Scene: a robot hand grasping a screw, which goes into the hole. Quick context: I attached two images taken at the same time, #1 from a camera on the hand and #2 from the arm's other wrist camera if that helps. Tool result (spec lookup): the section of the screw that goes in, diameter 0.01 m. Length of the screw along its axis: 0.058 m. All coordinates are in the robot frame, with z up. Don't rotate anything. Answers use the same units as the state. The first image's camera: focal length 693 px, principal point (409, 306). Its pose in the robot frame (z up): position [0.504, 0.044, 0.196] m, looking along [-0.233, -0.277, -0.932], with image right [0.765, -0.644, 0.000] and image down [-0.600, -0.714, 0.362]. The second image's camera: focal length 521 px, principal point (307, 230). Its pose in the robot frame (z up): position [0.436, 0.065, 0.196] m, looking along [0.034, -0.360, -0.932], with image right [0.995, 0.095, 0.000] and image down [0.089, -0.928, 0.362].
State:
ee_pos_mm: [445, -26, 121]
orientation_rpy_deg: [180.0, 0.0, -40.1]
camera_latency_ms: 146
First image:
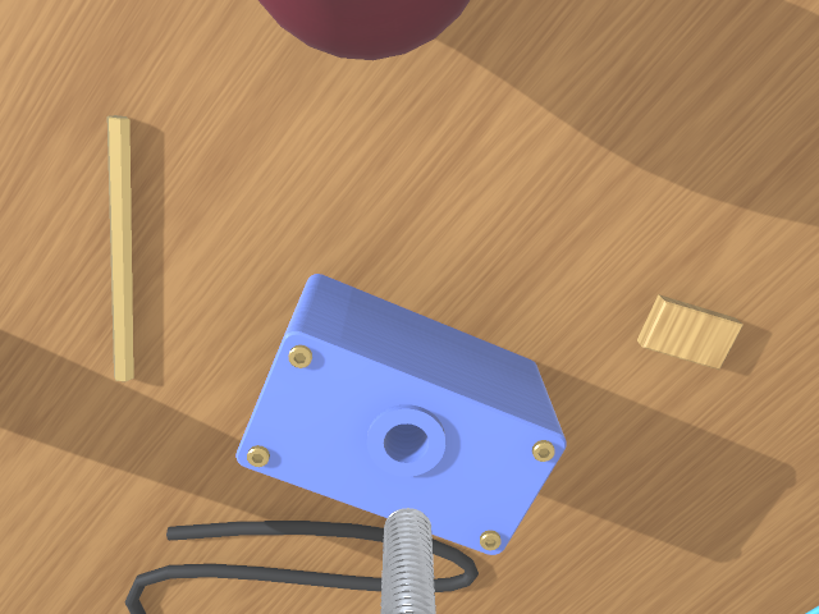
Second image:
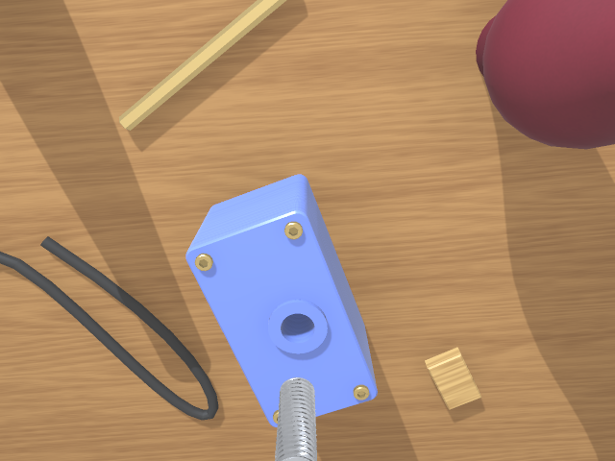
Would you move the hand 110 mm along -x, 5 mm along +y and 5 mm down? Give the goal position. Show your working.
Now at [445, -26, 121]
Move by [-110, 5, -5]
x: 445 - 110 = 335
y: -26 + 5 = -21
z: 121 - 5 = 116
=> [335, -21, 116]
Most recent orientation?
[180.0, 0.0, -40.1]
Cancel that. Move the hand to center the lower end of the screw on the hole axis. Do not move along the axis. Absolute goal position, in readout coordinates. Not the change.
[445, -26, 121]
